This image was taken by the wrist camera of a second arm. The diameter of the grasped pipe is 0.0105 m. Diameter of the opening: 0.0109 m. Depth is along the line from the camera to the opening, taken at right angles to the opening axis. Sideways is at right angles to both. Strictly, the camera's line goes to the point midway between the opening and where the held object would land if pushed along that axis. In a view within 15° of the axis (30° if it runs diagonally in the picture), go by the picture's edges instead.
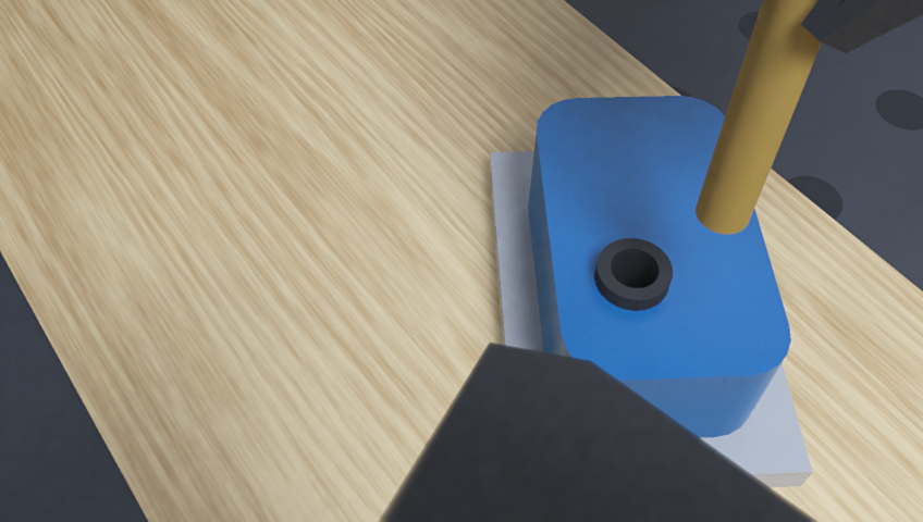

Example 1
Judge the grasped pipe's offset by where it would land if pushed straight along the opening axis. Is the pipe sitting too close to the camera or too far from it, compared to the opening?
Too close
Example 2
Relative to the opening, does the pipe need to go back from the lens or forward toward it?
Back from the lens, 2.1 mm.
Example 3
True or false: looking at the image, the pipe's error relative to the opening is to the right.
True
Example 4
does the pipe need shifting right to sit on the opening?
no
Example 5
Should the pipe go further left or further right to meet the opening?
left
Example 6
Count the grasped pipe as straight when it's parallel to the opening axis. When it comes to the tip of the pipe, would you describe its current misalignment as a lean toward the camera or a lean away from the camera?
Toward
